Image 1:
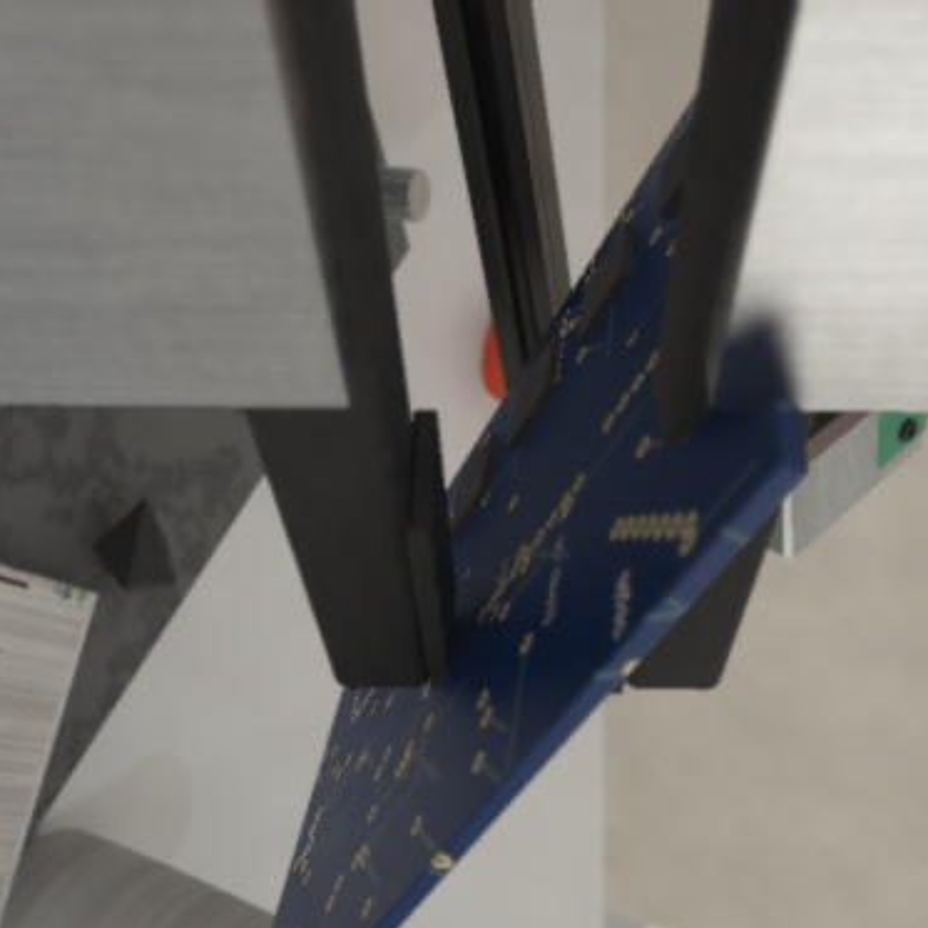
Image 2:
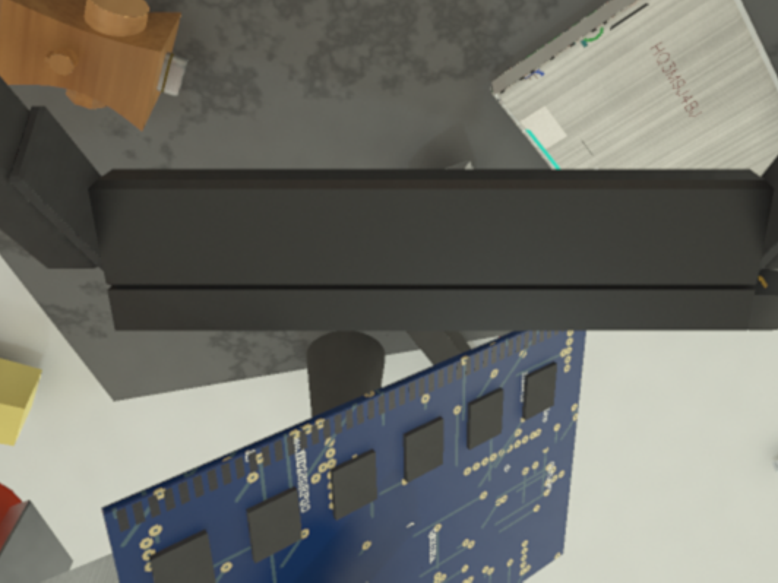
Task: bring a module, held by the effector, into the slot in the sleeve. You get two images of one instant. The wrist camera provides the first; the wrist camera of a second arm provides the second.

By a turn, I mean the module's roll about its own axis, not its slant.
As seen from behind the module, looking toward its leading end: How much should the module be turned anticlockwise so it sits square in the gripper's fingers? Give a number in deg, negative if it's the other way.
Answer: 28
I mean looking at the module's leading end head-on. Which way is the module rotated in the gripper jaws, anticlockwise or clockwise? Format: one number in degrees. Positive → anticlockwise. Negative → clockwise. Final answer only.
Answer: 28
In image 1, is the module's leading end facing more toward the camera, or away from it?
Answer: away
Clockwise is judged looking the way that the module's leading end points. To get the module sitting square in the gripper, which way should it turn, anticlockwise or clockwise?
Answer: anticlockwise
